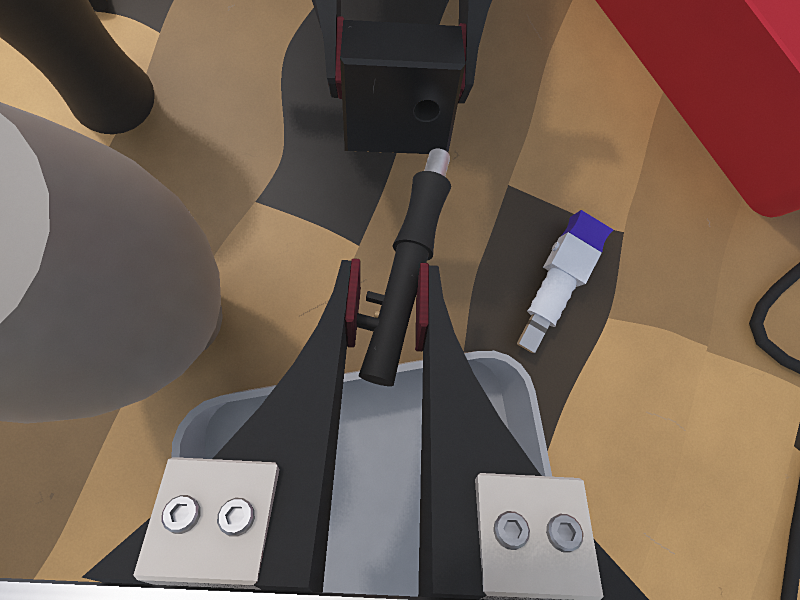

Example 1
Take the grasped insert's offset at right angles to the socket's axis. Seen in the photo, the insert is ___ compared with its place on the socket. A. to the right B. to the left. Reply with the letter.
A
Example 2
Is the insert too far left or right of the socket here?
right
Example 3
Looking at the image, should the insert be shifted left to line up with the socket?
Yes
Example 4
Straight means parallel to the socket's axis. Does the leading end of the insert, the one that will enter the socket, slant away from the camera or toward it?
toward
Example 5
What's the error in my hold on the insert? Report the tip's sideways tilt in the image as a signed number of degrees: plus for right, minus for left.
16°
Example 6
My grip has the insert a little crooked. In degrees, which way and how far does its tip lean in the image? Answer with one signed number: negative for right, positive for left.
-16°
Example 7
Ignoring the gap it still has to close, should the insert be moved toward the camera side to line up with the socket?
Yes
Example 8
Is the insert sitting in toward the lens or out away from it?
out
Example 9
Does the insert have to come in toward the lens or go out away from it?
in
